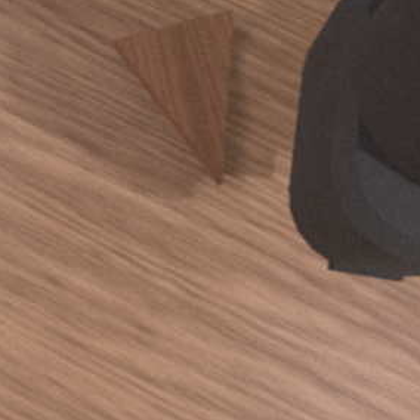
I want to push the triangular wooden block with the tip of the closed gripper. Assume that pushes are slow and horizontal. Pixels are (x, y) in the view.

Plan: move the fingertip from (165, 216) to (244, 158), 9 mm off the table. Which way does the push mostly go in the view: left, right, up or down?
right

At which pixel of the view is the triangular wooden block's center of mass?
(188, 79)

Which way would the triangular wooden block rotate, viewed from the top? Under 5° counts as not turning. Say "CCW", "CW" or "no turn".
CCW
